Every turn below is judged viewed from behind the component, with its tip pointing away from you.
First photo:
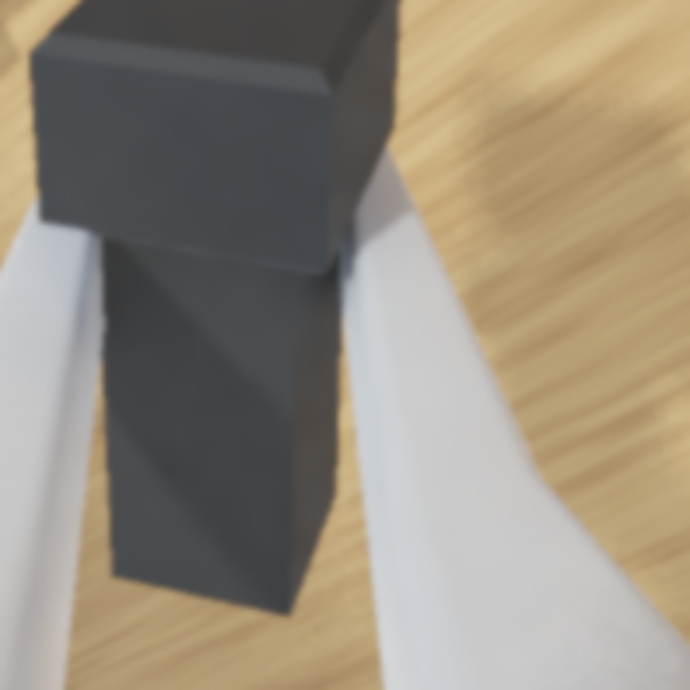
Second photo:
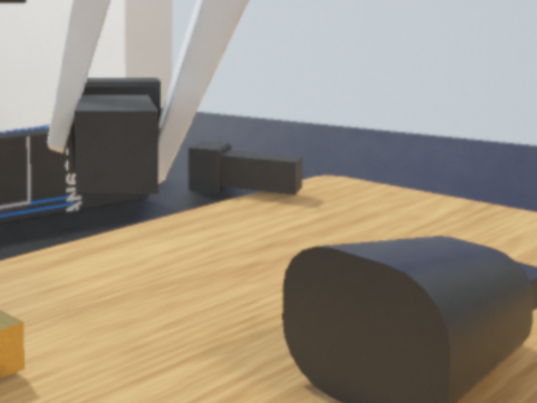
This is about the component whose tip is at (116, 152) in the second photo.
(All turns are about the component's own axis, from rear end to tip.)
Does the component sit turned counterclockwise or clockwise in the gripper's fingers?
Clockwise
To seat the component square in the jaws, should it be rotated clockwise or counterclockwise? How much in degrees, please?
Counterclockwise, 18°
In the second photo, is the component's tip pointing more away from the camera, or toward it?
Toward
